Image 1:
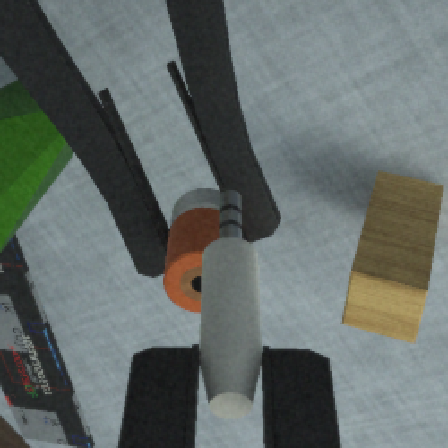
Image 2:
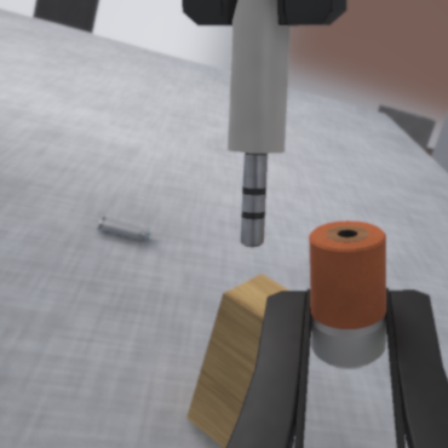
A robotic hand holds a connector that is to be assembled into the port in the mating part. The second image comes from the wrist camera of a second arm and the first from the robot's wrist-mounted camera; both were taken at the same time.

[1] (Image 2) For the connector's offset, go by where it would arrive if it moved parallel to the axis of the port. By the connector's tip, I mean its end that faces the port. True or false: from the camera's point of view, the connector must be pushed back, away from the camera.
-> True
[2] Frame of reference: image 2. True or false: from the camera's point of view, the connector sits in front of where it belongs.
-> True
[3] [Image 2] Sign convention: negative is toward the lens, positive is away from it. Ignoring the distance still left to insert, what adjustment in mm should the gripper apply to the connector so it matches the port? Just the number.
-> 17
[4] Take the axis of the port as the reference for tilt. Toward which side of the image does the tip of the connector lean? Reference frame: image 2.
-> Left
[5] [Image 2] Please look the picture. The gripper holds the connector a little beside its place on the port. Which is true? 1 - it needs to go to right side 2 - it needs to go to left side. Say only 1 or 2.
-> 1
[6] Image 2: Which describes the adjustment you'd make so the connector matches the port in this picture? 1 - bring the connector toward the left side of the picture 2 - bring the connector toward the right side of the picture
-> 2
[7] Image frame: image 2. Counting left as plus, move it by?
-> -16 mm
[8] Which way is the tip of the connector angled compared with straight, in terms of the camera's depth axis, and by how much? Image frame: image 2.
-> Toward the camera, 9°
